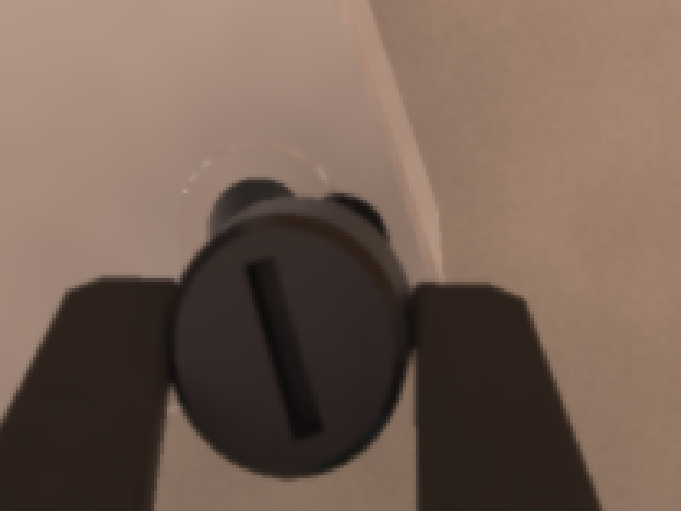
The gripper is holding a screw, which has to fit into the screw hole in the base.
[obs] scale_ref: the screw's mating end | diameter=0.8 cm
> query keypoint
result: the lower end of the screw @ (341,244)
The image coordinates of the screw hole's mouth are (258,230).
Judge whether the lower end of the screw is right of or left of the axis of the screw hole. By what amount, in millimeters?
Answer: 6.7 mm right

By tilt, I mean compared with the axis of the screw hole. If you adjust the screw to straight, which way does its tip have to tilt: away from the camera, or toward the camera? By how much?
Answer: Toward the camera, 8 degrees

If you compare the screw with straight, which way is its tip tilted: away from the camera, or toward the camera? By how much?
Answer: Away from the camera, 8 degrees

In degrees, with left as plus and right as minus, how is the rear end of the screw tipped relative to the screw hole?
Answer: +6°

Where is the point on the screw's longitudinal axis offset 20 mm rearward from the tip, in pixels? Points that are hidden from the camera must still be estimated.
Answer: (308,303)

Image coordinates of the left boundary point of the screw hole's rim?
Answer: (208,221)

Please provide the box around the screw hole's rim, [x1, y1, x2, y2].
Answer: [208, 178, 309, 282]

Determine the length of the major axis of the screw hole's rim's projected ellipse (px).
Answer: 105

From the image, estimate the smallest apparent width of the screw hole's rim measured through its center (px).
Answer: 101

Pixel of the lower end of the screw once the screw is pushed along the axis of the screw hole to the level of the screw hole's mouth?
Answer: (342,234)
